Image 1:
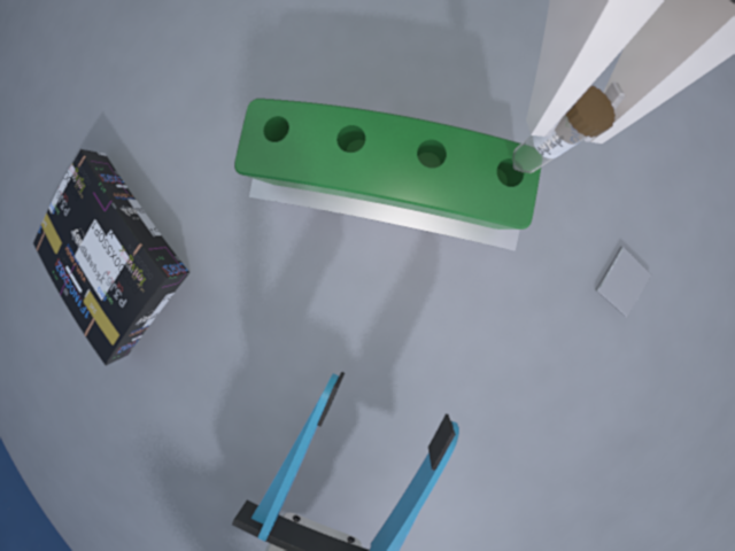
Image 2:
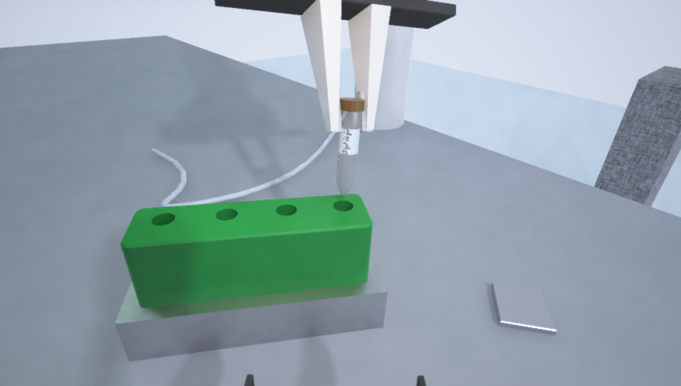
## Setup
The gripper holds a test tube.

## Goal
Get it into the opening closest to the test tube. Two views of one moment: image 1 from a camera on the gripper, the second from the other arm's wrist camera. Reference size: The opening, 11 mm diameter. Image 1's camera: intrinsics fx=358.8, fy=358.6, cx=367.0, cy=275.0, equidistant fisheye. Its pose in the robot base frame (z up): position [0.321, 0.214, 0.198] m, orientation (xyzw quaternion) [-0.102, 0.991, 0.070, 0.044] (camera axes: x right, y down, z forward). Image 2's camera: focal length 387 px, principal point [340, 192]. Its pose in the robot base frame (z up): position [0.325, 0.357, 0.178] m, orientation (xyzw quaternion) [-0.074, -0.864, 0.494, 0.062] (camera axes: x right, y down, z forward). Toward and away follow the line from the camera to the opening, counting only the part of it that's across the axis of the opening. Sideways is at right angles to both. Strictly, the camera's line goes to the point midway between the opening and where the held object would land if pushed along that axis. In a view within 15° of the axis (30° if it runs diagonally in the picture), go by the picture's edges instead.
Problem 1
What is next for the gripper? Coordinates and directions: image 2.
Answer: Swing the test tube's back end 9.4° toward the camera, pivoting on its leading end. Shift the test tube 2 mm toward the camera. Then push it straight in.
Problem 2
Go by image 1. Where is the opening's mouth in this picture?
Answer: [510, 172]
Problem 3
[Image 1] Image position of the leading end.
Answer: [516, 166]
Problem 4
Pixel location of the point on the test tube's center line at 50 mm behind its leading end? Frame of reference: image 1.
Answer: [590, 110]
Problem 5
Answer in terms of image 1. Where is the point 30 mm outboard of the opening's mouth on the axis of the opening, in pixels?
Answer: [538, 158]
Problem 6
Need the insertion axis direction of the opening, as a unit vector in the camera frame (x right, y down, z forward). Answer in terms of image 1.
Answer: [0.10, -0.13, 0.99]
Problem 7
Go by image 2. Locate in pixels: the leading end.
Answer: [344, 198]
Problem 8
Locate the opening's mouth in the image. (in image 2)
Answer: [343, 205]
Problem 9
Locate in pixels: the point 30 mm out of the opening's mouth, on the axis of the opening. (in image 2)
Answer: [345, 154]
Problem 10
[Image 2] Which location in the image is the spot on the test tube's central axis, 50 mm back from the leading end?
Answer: [352, 104]
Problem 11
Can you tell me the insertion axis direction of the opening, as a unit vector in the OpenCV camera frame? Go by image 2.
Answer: [-0.03, 0.86, 0.50]
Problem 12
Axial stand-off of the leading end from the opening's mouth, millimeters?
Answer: 3 mm
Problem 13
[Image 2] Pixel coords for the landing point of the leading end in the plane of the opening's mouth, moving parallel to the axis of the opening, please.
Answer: [344, 203]
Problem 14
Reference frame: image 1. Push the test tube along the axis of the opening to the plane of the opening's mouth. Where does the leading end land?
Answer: [513, 167]
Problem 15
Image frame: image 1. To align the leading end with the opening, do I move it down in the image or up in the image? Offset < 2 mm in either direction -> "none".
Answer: none
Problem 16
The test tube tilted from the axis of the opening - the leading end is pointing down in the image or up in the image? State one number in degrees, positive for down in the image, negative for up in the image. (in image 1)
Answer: 4.0
